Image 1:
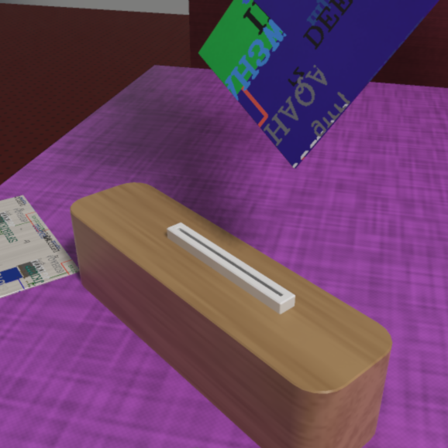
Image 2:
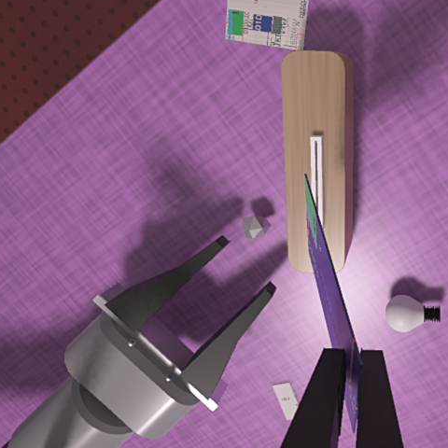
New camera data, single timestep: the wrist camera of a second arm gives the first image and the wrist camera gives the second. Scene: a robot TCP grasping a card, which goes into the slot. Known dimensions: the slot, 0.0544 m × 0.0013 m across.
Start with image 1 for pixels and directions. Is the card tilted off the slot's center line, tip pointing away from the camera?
yes
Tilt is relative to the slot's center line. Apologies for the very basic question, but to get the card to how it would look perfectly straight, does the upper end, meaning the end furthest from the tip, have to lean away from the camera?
Yes
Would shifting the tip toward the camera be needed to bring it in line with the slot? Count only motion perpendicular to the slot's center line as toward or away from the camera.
yes
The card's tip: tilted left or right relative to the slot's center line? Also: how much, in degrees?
left, 34°
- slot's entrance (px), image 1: (225, 258)
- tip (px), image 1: (243, 107)
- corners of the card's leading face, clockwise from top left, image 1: (200, 56), (202, 56), (292, 165), (290, 165)
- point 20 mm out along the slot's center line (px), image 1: (225, 207)
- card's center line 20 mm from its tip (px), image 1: (283, 54)
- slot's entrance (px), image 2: (316, 184)
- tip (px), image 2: (307, 216)
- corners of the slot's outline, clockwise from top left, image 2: (314, 142), (316, 142), (318, 224), (316, 224)
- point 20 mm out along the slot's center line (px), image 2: (308, 194)
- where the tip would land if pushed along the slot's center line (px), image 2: (328, 185)
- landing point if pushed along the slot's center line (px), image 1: (241, 250)
